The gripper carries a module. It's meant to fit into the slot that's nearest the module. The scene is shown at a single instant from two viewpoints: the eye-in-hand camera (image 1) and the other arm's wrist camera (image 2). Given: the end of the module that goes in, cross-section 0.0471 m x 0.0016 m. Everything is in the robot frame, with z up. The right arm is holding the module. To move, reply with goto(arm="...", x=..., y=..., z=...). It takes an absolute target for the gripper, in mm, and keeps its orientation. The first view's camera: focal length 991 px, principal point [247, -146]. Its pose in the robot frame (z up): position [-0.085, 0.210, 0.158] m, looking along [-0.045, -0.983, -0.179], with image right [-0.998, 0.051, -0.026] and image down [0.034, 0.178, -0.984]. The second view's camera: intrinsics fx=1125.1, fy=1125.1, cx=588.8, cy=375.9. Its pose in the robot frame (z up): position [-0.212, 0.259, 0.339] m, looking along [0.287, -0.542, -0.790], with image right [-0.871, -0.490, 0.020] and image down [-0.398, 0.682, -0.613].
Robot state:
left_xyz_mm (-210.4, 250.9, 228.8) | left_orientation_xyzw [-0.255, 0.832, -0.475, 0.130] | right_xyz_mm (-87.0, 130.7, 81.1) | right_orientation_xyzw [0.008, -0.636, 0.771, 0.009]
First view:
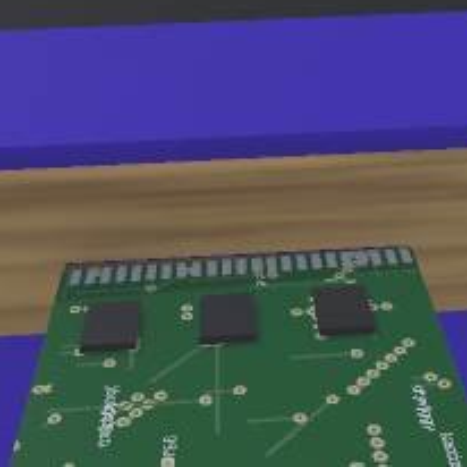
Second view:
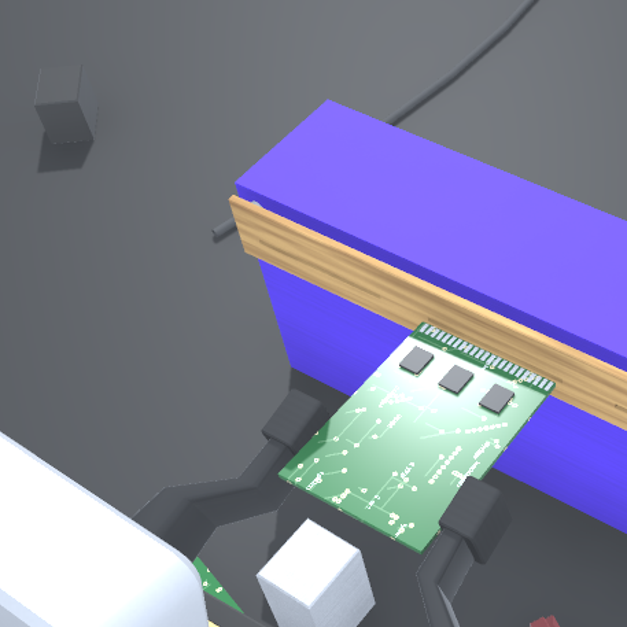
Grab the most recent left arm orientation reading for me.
[-0.255, 0.832, -0.475, 0.130]

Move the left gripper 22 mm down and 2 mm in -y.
goto(arm="left", x=-210.4, y=248.9, z=206.8)

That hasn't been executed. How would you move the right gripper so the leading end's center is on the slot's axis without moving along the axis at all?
goto(arm="right", x=-87.0, y=130.7, z=79.6)
